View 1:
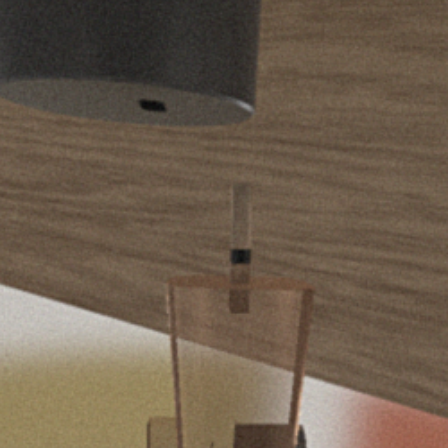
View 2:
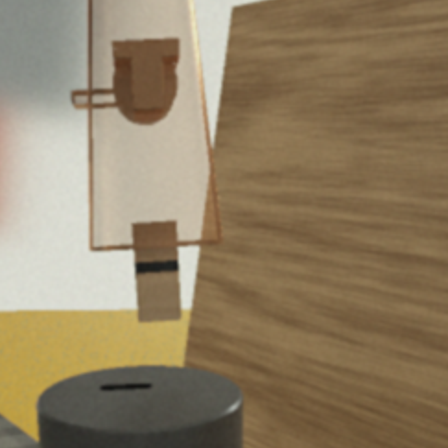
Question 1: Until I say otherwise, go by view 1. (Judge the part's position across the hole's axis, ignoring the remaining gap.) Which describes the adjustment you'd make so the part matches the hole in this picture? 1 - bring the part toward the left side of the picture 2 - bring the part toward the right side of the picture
1

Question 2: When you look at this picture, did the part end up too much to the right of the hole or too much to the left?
right

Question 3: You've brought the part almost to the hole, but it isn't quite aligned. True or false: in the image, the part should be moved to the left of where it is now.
True

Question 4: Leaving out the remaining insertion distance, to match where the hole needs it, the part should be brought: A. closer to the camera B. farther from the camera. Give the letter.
A

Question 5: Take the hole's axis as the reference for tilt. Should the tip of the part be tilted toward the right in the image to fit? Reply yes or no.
yes

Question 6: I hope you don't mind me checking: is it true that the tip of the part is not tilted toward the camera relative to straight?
Yes

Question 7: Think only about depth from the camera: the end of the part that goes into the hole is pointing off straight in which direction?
Away from the camera
